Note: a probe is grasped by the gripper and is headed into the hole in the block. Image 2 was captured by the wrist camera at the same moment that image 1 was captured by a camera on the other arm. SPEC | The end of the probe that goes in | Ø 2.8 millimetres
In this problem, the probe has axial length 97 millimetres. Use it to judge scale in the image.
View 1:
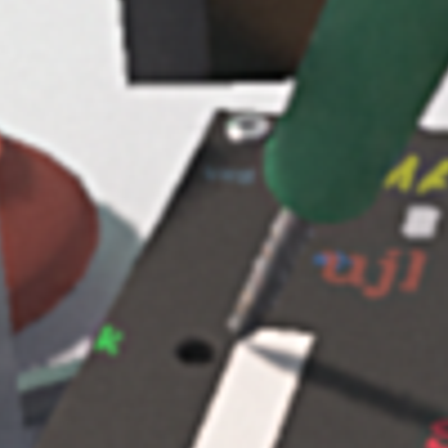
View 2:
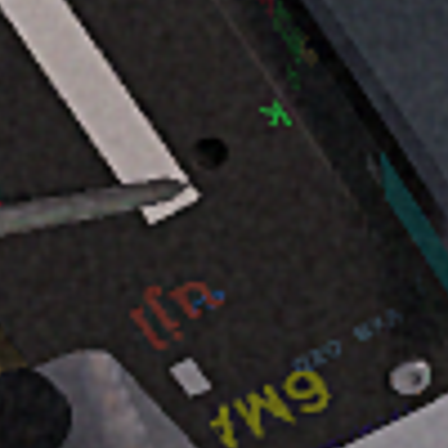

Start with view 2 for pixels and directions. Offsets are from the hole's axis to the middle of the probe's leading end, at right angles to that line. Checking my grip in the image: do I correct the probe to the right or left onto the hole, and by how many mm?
Right, 1 mm

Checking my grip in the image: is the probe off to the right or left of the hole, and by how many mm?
Left, 1 mm

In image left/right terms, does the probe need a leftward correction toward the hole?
No

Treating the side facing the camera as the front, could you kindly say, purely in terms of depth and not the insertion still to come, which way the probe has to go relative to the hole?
Toward the front

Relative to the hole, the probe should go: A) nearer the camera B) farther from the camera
A

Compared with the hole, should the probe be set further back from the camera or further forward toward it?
Further forward

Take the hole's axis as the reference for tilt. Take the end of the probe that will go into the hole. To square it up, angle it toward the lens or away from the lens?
Toward the lens

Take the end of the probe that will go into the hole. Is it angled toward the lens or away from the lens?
Away from the lens

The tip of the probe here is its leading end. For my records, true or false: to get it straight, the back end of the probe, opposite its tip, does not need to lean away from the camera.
False

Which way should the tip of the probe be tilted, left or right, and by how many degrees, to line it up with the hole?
Left, 34 degrees

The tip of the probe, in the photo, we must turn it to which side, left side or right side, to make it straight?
left
